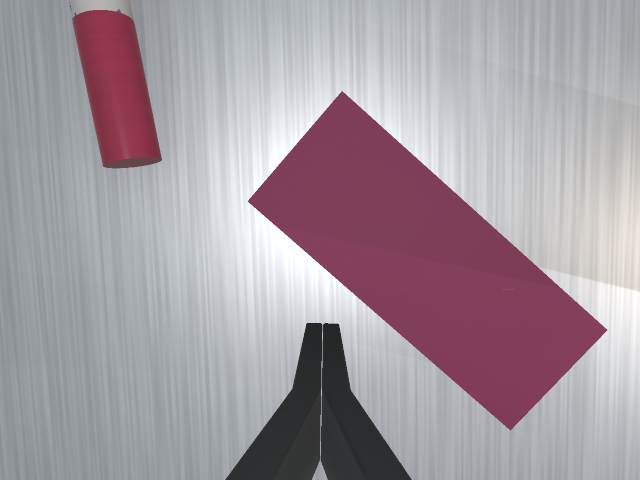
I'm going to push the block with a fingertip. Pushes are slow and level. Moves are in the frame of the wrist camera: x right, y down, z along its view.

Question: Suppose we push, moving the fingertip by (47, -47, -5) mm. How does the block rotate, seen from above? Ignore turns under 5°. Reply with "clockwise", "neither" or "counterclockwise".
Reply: counterclockwise

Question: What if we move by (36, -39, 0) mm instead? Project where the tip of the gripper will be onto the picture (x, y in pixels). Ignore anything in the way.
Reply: (436, 233)
